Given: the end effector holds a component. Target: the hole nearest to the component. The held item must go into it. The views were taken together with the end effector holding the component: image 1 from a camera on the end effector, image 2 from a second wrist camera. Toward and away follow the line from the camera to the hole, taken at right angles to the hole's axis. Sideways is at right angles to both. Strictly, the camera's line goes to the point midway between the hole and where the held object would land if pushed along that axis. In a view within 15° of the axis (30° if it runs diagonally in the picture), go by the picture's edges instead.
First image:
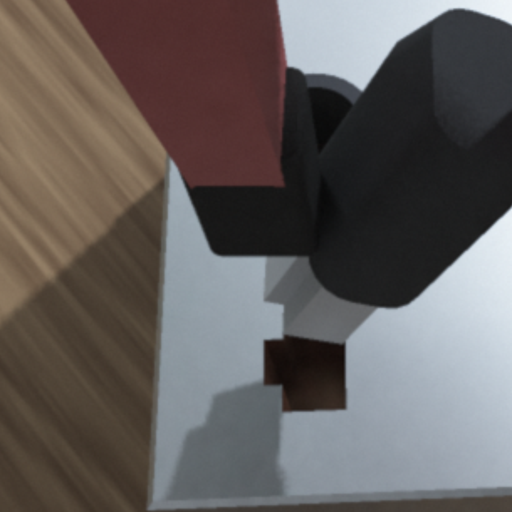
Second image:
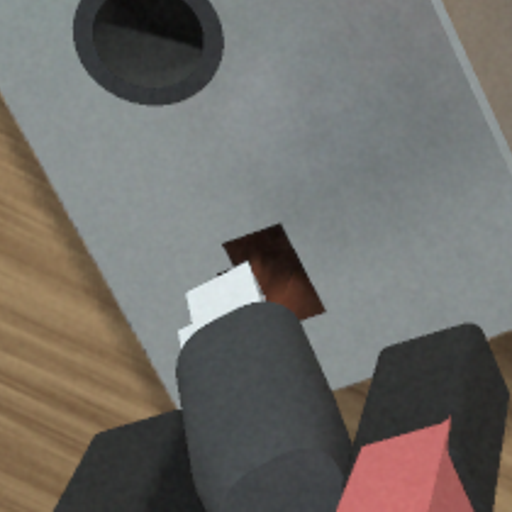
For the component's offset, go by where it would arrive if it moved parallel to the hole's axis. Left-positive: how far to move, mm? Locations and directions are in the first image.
2 mm
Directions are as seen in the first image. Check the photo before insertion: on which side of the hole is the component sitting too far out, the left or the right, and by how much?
The right, 2 mm
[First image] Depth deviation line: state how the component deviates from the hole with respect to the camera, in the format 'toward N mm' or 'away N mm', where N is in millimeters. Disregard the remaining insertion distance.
away 3 mm
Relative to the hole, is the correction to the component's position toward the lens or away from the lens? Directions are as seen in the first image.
Toward the lens
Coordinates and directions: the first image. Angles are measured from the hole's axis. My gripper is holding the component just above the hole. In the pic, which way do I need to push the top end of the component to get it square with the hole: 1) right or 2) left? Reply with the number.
2
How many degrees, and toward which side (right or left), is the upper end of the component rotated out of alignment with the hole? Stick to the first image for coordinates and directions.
24° to the right
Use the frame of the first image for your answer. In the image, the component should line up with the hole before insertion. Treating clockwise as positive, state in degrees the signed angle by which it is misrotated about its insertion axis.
+2°
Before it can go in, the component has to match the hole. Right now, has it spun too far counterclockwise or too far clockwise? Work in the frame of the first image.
clockwise
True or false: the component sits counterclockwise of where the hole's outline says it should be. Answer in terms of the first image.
False.
